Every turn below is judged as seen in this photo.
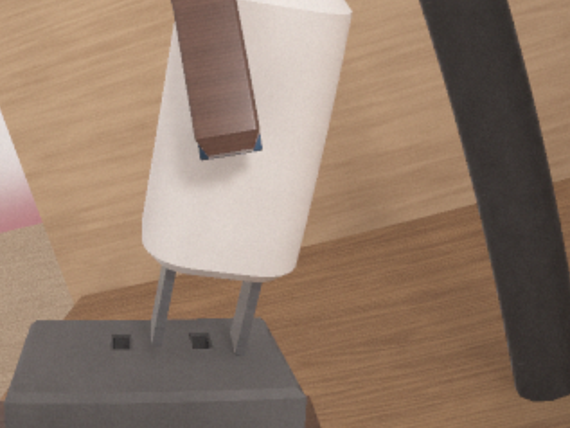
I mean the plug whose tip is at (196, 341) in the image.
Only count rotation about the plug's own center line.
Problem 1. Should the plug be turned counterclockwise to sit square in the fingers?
No
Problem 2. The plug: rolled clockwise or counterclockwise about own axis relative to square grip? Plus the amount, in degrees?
Counterclockwise, 13°
